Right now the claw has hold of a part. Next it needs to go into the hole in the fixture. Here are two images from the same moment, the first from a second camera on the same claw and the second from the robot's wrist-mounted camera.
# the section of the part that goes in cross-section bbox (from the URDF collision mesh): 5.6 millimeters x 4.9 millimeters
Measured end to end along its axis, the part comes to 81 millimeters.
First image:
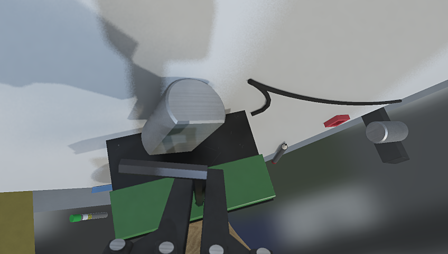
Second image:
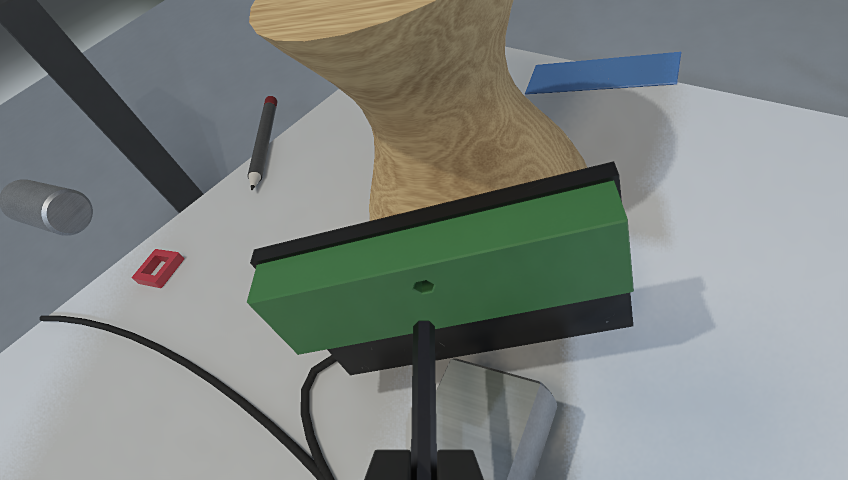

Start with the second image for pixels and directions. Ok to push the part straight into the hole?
No. Turn the part 19° counterclockwise, as seen from its tail end. Then guide it straight in.

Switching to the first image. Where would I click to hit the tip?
[199, 199]

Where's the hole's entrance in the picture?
[199, 201]

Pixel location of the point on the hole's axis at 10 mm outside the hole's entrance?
[199, 200]

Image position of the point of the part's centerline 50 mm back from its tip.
[199, 185]

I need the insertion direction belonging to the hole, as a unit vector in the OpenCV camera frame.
[-0.08, 0.36, 0.93]

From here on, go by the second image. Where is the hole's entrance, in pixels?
[423, 287]

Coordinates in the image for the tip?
[423, 325]

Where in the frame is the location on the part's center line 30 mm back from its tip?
[423, 438]

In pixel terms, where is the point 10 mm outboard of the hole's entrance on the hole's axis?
[423, 317]

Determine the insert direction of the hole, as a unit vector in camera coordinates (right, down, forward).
[0.00, -0.73, 0.68]

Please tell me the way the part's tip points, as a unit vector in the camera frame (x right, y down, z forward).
[0.00, -0.73, 0.68]

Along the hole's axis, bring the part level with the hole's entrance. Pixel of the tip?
[423, 287]

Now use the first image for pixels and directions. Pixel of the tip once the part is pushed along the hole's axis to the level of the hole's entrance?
[199, 201]

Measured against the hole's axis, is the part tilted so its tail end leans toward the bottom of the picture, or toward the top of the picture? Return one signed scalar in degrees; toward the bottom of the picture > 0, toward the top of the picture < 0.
0
